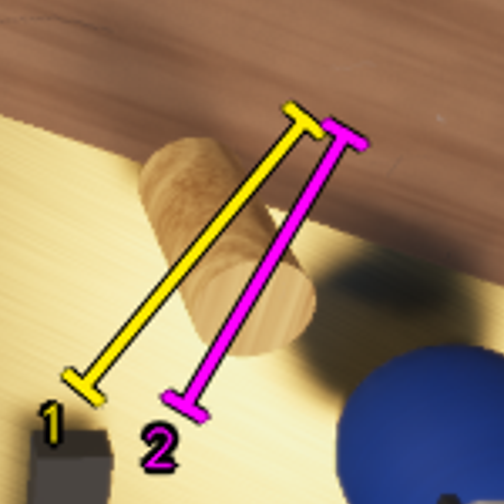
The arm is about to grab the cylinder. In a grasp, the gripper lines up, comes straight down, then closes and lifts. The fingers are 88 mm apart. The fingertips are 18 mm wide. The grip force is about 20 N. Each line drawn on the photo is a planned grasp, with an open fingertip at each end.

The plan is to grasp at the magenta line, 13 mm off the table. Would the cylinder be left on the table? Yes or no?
Yes
